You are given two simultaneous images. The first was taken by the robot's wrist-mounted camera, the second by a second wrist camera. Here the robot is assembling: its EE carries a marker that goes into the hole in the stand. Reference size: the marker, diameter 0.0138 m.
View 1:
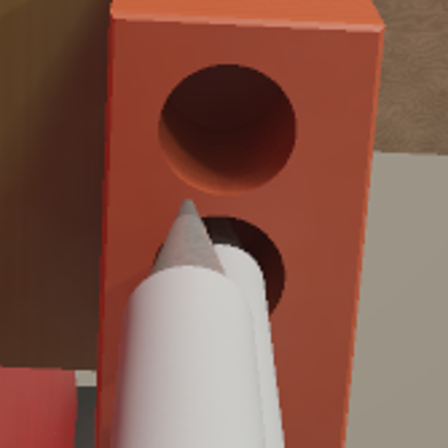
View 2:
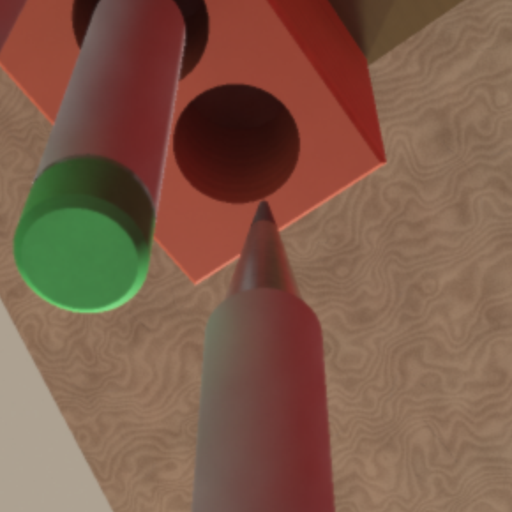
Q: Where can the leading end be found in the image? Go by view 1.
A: (187, 204)
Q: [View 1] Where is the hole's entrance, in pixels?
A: (227, 130)
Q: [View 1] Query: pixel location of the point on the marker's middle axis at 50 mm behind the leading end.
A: (187, 416)
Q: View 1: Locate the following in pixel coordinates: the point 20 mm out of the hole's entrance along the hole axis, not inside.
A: (231, 180)
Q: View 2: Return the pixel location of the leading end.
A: (263, 204)
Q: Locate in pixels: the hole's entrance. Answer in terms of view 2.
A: (236, 145)
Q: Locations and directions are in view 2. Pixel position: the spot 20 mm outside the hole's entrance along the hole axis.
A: (233, 204)
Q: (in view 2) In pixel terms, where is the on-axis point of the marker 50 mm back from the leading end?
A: (263, 433)
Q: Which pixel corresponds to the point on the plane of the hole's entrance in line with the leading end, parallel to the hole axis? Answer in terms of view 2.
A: (263, 123)
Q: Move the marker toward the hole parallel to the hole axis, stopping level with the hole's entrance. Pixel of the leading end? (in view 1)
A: (187, 132)
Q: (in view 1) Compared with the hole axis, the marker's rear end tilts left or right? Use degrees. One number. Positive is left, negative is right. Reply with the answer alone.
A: 0
